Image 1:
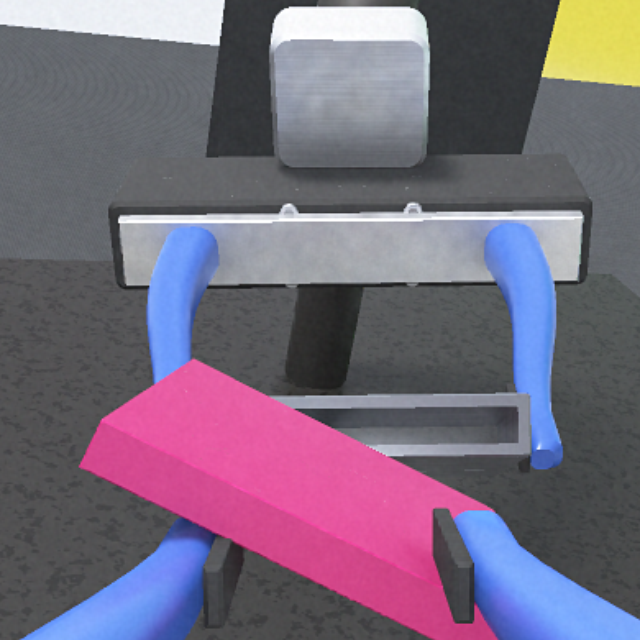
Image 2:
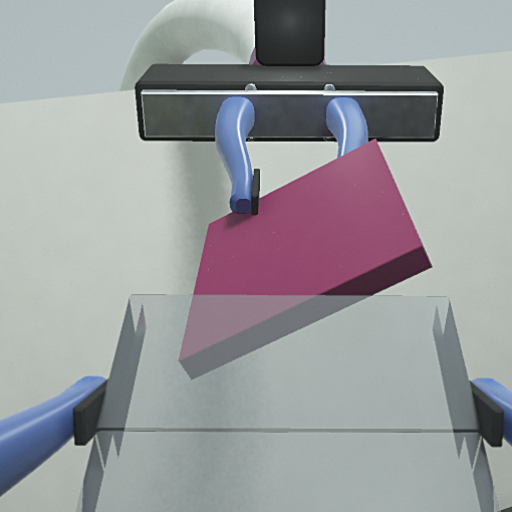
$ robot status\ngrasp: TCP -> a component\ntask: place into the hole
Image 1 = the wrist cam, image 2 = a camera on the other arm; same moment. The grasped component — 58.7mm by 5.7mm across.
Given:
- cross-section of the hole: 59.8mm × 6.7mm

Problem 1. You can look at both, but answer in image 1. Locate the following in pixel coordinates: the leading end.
[338, 449]

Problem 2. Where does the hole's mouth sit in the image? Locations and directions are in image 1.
[352, 426]

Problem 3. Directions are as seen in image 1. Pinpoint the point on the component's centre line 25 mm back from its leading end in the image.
[338, 471]

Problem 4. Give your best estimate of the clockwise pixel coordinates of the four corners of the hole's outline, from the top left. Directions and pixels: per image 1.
[186, 410], [518, 406], [518, 443], [186, 447]

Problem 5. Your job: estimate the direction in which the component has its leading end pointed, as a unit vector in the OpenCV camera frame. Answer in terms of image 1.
[-0.03, -0.17, 0.98]

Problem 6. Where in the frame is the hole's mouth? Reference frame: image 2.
[289, 316]

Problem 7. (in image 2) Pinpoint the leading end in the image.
[301, 315]

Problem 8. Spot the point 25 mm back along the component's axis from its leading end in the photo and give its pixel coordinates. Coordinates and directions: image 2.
[299, 270]

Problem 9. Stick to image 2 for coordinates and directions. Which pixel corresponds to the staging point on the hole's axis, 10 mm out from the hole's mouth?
[289, 286]

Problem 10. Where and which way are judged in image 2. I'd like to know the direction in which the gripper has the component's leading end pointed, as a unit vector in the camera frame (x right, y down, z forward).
[0.03, 0.49, -0.87]

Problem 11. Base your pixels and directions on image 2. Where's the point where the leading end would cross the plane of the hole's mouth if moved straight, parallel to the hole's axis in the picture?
[302, 332]

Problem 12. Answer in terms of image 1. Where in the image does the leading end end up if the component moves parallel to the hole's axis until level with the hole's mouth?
[338, 451]

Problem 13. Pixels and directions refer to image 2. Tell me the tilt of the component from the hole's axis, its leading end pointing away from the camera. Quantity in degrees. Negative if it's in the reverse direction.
-13

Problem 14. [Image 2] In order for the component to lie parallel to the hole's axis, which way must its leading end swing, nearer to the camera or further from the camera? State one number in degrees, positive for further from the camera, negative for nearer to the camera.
+13

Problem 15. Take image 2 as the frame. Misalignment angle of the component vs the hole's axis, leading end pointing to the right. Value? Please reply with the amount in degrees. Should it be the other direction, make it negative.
+1

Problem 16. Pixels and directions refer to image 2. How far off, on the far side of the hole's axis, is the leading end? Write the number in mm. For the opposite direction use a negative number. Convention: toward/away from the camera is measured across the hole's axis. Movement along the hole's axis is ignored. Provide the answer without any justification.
+4.5

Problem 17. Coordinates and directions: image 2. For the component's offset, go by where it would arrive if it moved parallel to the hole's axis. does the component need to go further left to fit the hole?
yes

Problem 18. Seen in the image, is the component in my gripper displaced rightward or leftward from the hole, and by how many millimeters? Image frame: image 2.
Rightward, 2.6 mm

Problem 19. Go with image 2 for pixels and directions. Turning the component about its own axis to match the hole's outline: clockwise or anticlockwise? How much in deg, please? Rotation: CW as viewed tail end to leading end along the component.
Anticlockwise, 28°

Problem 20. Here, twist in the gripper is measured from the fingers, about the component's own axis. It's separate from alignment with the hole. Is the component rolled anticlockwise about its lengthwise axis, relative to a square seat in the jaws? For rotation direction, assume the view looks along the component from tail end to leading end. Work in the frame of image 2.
No
